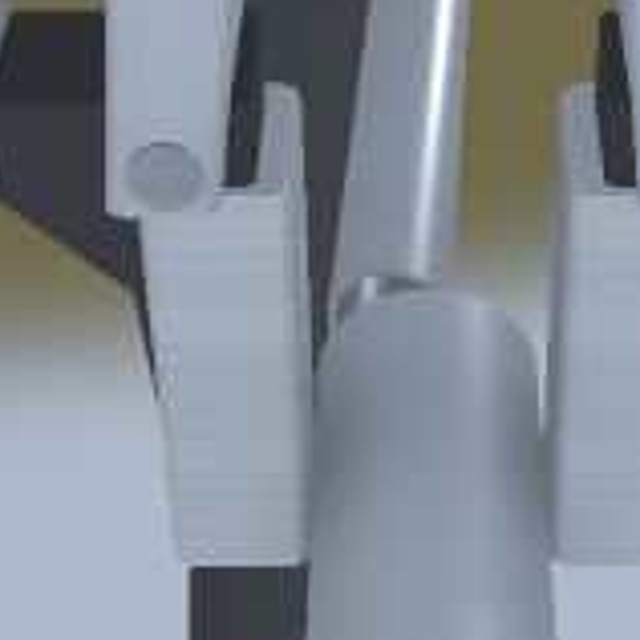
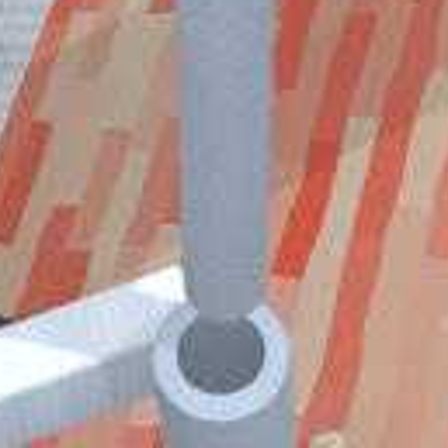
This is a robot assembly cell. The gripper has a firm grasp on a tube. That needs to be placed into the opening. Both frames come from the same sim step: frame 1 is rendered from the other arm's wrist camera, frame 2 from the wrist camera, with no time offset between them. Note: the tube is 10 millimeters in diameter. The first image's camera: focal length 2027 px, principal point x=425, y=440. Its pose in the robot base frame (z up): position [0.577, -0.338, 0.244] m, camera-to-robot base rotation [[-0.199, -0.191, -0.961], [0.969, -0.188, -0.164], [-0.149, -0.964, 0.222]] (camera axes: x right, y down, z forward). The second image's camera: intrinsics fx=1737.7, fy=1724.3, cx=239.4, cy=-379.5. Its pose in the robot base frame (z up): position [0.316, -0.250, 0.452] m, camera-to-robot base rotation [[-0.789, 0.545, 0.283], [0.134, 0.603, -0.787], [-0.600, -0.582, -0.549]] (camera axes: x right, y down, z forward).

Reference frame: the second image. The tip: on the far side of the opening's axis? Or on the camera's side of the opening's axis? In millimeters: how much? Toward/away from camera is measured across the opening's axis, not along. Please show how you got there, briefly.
The second image: tip at x=224, y=282, opening at x=221, y=352
The first image: tip at x=388, y=318, opening at x=427, y=371
Let g be the gap along the axis, d the offset away from the second image's camera, and s the offset to the right in the second image
s ≈ 1.2 mm
In the second image it looks 7.6 mm out along the axis: 0.49 g + 0.87 d = 7.6
In the first image it looks 4.3 mm out along the axis: 0.66 g - 0.21 d - 0.72 s = 4.3
Solving: g = 9.0 mm, d = 3.7 mm
=> 3.7 mm to the far side

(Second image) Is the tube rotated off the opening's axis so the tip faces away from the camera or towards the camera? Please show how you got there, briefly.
Tip at x=224, y=282
50 mm back along its center line: x=224, y=30
If it were straight, that would be at x=201, y=14
The difference has a component of 17.6 px towards the camera
At about 7.72 px/mm, that's 17.6 / 7.72 = 2.3 mm
Its rear end leans asin(2.3 / 50) = 3° that way, so its tip points away from the camera
=> away

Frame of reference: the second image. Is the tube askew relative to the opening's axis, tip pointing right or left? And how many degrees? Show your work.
Tip at x=224, y=282
50 mm back along its center line: x=224, y=30
If it were straight, that would be at x=201, y=14
The difference has a component of 21.4 px right
At about 9.79 px/mm, that's 21.4 / 9.79 = 2.2 mm
Its rear end leans asin(2.2 / 50) = 3° that way, so its tip points left
=> 3° left

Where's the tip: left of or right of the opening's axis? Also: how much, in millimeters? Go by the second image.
1.2 mm right

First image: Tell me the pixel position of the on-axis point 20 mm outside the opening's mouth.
x=425, y=215

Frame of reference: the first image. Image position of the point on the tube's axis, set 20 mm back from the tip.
x=402, y=179

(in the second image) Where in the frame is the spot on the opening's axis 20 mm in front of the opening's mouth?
x=212, y=260

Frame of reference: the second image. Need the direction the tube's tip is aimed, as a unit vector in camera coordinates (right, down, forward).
[-0.01, 0.76, 0.65]

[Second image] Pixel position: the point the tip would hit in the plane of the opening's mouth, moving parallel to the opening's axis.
x=228, y=323

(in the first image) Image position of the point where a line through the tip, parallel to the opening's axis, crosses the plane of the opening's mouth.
x=387, y=392

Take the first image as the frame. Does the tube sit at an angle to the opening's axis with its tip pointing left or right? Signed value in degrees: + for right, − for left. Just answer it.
-3

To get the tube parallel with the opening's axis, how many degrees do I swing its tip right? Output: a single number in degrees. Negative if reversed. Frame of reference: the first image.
3

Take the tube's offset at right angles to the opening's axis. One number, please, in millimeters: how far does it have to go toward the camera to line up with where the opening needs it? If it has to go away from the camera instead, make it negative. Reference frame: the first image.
+2.2 mm
